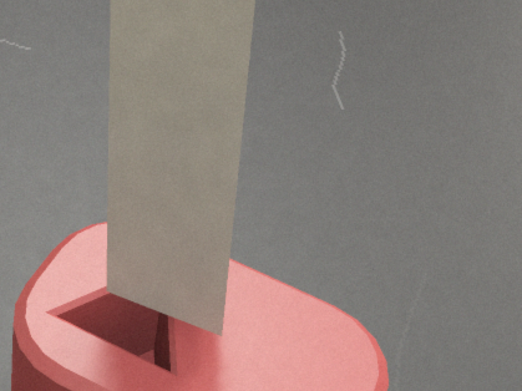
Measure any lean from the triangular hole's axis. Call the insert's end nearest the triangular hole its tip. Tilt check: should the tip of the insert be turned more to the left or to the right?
left
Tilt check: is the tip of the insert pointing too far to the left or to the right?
right
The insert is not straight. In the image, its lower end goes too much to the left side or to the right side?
right
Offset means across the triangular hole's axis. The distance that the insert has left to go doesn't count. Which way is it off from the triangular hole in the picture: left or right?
Right
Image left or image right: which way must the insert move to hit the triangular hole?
Image left
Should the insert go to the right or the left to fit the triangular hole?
It should go to the left.
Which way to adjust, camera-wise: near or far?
Near.
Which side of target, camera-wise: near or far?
Far.
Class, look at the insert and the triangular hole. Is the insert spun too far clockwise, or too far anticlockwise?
anticlockwise
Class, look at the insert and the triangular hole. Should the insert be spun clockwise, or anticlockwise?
clockwise
